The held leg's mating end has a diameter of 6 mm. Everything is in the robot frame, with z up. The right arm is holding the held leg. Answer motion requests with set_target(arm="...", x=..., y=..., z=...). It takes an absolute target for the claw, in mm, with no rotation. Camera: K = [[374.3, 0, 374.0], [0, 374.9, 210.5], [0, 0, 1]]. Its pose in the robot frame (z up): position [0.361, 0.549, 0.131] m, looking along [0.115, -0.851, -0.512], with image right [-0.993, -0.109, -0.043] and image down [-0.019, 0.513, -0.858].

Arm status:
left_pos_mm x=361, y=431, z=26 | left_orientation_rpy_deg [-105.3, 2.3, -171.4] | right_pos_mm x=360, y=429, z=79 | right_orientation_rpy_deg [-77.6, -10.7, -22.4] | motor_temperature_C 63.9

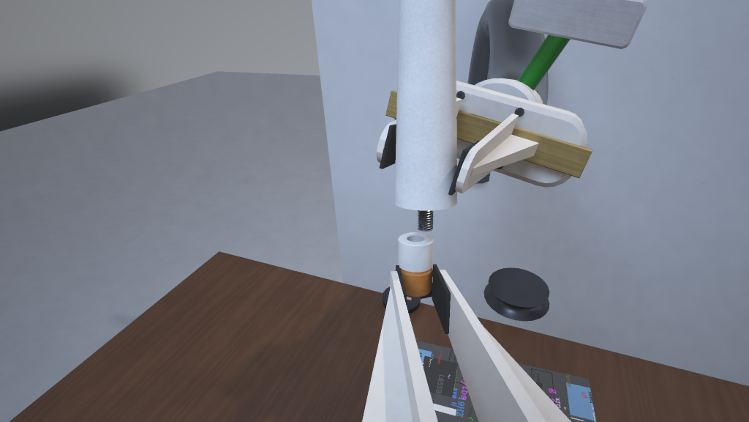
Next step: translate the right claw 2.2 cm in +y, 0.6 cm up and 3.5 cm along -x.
set_target(arm="right", x=325, y=451, z=85)

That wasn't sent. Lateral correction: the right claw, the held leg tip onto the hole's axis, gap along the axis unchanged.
set_target(arm="right", x=364, y=423, z=78)
